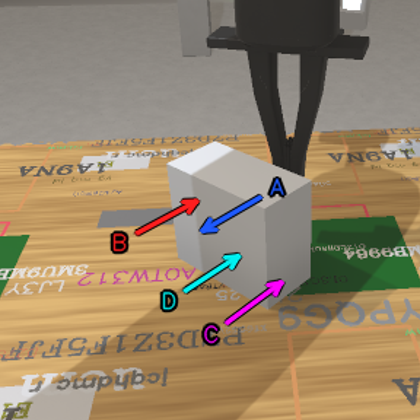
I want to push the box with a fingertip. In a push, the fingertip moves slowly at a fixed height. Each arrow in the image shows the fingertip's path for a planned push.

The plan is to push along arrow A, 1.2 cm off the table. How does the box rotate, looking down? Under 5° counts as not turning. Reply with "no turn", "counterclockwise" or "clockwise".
counterclockwise
